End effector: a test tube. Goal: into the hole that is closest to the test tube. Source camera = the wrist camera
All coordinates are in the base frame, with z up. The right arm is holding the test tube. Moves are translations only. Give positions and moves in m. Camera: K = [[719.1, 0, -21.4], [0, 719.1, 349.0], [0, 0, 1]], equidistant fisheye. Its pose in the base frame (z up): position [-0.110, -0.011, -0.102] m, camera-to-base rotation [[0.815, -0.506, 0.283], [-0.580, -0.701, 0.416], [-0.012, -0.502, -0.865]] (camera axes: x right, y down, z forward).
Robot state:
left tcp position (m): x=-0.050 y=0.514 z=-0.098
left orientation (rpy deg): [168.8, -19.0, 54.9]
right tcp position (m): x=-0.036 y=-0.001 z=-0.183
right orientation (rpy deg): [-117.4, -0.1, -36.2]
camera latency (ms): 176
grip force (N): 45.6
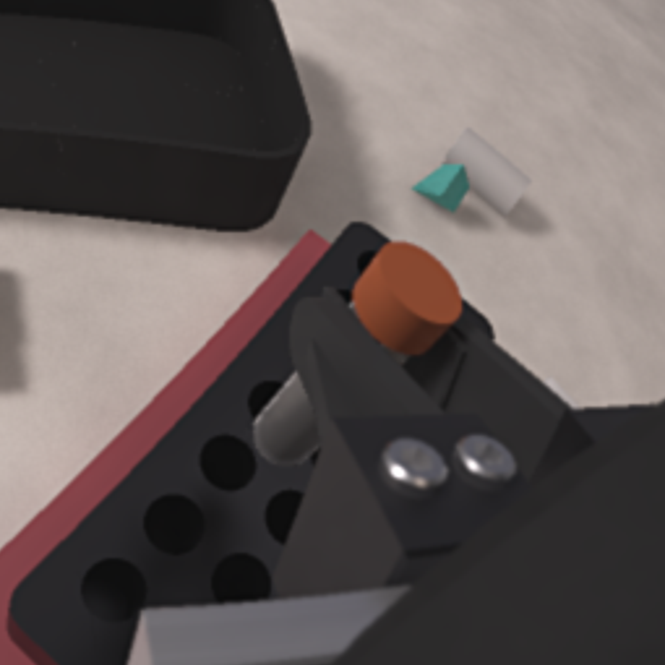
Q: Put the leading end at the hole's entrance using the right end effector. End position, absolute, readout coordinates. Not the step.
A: x=-0.035 y=0.004 z=-0.204
